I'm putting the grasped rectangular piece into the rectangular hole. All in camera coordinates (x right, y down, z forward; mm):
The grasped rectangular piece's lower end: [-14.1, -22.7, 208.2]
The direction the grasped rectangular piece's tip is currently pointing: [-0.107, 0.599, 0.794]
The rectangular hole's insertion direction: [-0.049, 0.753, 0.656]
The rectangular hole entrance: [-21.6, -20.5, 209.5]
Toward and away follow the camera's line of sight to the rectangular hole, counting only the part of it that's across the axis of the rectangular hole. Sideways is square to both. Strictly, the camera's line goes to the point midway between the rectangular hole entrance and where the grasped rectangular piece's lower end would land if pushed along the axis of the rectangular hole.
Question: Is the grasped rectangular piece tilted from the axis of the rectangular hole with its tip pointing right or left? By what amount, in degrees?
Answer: left, 3°
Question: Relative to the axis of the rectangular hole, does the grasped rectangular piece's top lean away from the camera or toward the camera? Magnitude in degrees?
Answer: toward, 12°
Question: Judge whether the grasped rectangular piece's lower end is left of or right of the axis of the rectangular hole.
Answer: right
